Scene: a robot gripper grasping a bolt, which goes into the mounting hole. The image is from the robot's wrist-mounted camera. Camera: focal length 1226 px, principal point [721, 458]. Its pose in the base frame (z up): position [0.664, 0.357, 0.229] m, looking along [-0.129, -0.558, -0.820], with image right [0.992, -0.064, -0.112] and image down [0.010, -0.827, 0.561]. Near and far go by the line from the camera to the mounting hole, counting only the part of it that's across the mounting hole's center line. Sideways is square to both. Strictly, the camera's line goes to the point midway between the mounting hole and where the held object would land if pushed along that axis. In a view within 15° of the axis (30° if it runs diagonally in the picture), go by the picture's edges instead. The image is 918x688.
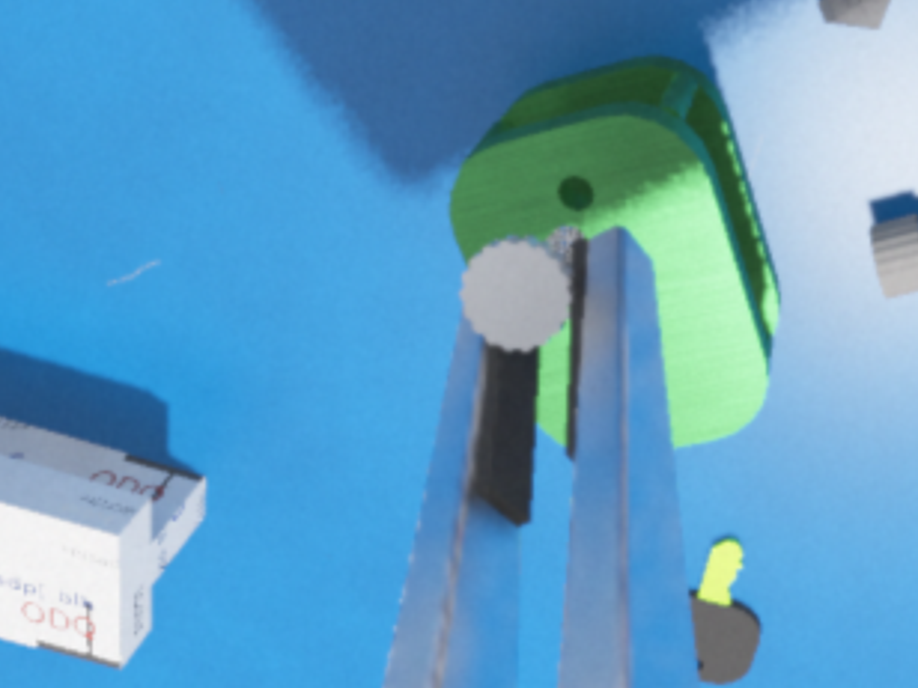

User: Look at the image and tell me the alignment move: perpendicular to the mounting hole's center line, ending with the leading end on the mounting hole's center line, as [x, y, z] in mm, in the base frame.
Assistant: [-1.9, 2.3, 0.0]
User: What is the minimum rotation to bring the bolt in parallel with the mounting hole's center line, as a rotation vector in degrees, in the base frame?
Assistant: [15, -5, 0]
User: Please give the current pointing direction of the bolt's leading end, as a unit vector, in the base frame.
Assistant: [-0.09, -0.27, -0.96]
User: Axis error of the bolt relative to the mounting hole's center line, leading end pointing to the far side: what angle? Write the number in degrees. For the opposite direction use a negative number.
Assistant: 16
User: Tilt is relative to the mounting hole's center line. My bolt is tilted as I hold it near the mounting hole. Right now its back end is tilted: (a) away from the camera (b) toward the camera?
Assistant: b
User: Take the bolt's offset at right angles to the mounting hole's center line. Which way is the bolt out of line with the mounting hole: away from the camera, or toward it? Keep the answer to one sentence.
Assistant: It is out of line away from the camera.
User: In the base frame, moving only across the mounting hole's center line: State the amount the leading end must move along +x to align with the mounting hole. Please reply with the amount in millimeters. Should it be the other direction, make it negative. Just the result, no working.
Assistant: -2
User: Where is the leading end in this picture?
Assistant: [569, 243]
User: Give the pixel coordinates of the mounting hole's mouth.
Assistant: [575, 193]
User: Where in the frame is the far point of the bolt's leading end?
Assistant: [560, 259]
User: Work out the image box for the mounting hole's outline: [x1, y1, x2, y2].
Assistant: [557, 176, 594, 210]
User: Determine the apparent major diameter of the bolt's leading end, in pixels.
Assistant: 37 px
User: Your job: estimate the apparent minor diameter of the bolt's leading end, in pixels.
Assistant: 34 px
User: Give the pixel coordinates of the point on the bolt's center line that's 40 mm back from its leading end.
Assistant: [521, 290]
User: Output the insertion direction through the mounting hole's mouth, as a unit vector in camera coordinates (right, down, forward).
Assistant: [0.11, -0.56, 0.82]
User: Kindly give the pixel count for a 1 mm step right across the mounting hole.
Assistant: 6.0
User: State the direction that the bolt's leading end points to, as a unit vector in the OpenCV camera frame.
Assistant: [0.04, -0.32, 0.95]
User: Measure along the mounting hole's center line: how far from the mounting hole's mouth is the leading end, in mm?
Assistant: 16 mm
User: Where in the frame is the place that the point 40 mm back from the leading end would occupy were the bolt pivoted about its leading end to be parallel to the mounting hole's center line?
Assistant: [506, 367]
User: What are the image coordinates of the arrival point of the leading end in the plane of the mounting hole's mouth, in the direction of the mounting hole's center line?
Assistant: [588, 206]
